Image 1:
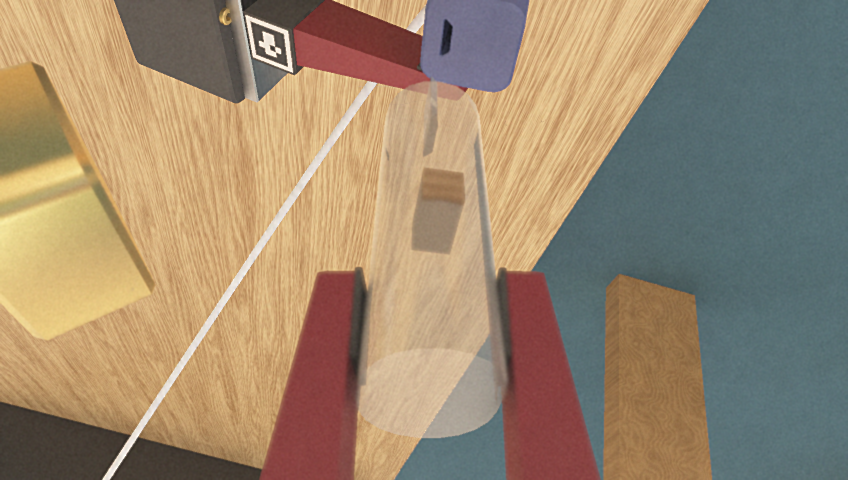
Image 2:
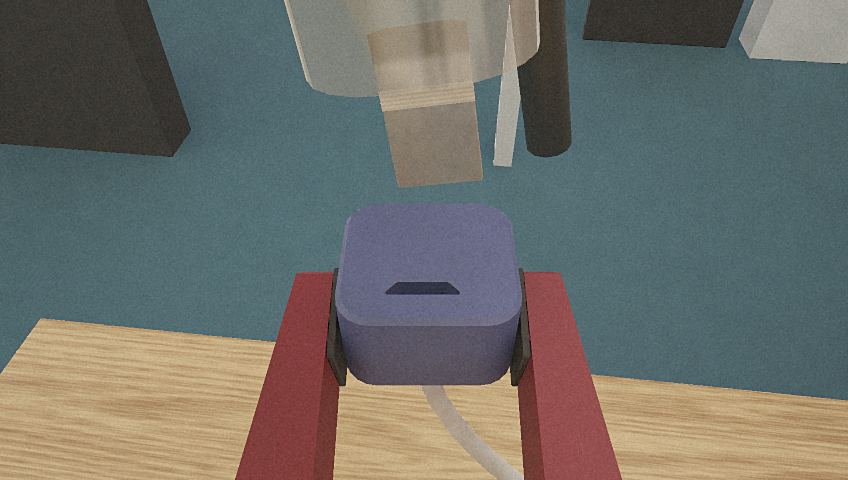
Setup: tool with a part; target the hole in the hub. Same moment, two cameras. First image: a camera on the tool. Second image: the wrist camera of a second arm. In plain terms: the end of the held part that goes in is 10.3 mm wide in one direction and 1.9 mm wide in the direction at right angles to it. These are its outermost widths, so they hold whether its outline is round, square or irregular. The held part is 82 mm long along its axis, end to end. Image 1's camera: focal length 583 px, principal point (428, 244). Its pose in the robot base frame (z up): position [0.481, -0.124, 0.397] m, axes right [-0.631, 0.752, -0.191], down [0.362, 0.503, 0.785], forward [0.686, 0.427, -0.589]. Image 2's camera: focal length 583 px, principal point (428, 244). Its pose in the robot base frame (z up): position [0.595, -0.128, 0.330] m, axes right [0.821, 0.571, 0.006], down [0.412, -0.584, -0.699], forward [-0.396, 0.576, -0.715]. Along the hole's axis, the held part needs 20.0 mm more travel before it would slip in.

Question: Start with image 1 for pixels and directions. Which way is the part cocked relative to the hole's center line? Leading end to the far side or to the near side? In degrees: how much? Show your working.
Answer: If it were straight, the part would be seen about 40° from end-on
It's seen about 31° from end-on
Its tail end leans 40 - 31 = 9° to the near side, so its leading end points to the far side
So: Far side, 9 degrees
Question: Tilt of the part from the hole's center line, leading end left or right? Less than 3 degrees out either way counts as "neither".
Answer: Left
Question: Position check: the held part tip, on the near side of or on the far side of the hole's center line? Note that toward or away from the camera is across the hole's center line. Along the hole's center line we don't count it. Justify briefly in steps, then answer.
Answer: Image 1: leading end at (431, 94), hole at (446, 39)
Image 2: leading end at (440, 180), hole at (422, 287)
Let g be the gap along the axis, d the offset away from image 1's camera, and s the offset to the right in image 1
s ≈ 0.3 mm
In image 1 it looks 13.2 mm out along the axis: 0.57 g + 0.82 d = 13.2
In image 2 it looks 12.8 mm out along the axis: 0.64 g - 0.12 d + 0.76 s = 12.8
Solving: g = 20.0 mm, d = 2.2 mm
So: Far side
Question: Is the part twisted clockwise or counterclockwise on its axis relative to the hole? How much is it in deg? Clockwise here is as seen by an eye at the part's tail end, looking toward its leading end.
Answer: Clockwise, 3 degrees
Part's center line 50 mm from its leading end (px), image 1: (430, 240)
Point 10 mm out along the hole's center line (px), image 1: (439, 62)
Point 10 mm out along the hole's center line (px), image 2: (422, 238)
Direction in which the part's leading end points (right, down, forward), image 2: [0.15, 0.80, 0.58]
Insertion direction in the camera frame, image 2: [0.00, 0.70, 0.72]
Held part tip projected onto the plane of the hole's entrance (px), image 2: (438, 287)
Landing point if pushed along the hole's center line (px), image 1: (445, 47)
